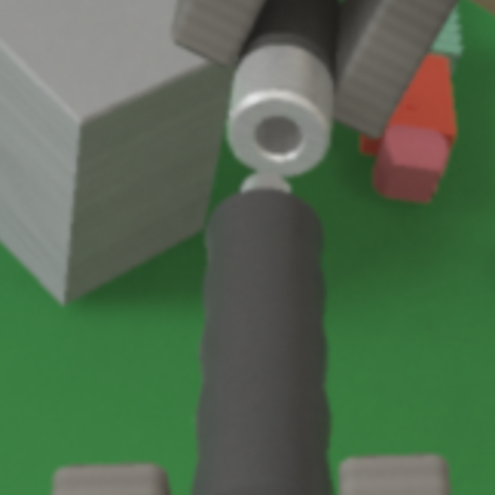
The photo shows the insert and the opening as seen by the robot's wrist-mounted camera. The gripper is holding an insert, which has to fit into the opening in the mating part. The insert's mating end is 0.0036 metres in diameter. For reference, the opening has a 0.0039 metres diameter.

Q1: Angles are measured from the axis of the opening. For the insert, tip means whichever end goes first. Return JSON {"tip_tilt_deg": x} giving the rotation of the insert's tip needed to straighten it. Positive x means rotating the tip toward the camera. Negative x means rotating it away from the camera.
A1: {"tip_tilt_deg": 5}

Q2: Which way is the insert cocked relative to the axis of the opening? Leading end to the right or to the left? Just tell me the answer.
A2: Left

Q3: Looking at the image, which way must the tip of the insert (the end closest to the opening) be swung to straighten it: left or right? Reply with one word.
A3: right

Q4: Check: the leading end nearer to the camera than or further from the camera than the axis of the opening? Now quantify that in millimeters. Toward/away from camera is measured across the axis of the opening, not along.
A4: 2.6 mm nearer

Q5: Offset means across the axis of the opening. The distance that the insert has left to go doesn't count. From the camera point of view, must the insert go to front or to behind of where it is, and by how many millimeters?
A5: To behind, 2.6 mm
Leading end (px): (265, 191)
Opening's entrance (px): (278, 138)
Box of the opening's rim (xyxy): [254, 117, 302, 157]
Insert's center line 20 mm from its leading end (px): (264, 364)
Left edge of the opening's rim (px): (254, 134)
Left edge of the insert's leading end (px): (241, 189)
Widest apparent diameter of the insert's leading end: 48 px
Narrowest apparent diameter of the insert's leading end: 41 px
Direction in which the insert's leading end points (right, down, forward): [-0.08, -0.71, 0.70]
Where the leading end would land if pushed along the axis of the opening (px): (275, 109)
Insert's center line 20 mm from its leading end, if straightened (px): (242, 380)
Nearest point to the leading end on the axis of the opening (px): (268, 220)
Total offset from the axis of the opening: 2.7 mm
